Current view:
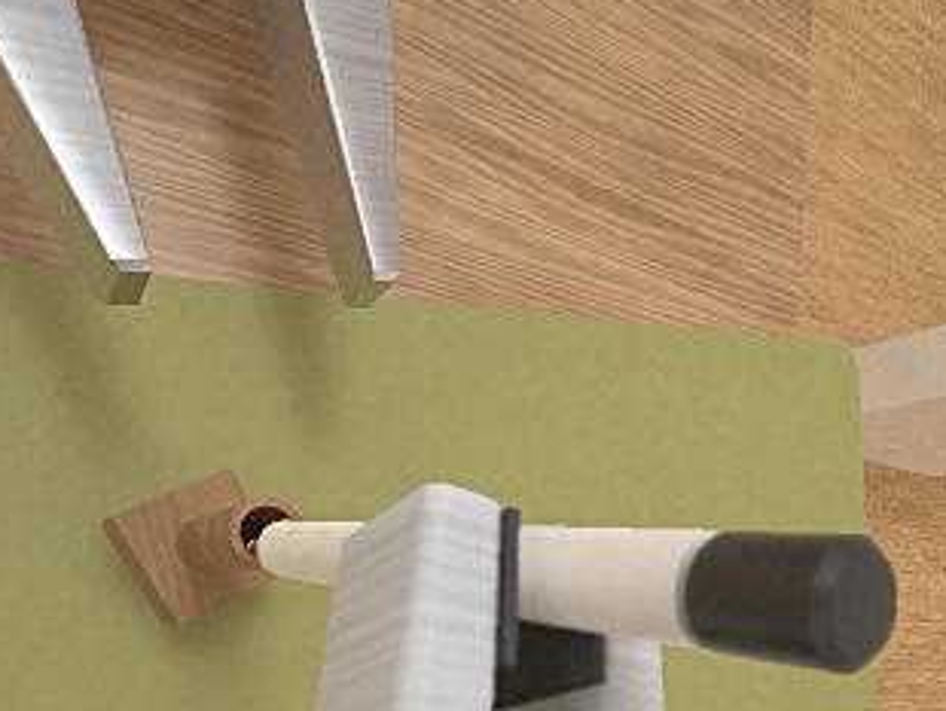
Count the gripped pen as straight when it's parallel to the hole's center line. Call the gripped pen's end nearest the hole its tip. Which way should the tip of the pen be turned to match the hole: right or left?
Right
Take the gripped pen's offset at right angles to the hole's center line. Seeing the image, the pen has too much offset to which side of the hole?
The left
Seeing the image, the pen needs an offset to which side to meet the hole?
The right
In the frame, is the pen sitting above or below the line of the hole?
Below
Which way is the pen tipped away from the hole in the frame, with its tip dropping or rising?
rising
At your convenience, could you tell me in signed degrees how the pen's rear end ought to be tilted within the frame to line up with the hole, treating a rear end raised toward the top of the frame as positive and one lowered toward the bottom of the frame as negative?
+4°
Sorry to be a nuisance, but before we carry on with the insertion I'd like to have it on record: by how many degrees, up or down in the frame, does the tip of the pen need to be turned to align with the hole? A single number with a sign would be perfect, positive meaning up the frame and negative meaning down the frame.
-4°
